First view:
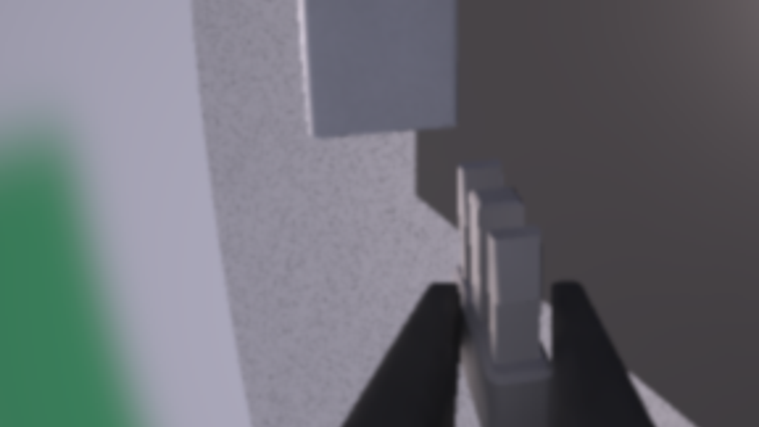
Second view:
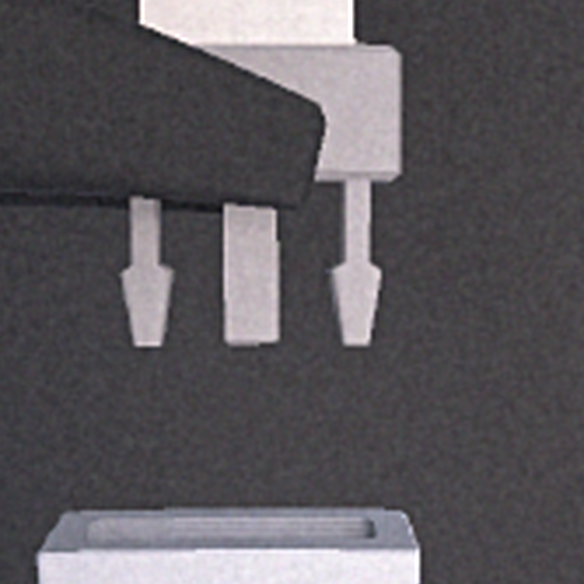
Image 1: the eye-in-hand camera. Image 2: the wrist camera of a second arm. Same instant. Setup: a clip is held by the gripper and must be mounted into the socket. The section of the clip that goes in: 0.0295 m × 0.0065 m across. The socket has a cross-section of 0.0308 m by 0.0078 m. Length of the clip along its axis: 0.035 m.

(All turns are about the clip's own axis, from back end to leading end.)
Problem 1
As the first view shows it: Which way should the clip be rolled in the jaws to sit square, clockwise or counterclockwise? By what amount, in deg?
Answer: 14.6 deg clockwise
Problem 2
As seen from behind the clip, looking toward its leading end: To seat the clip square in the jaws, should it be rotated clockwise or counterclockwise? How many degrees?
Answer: 14.6 deg counterclockwise
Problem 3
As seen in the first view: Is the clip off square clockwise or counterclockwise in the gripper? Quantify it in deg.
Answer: 14.6 deg counterclockwise
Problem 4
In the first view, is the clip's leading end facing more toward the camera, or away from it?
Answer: toward
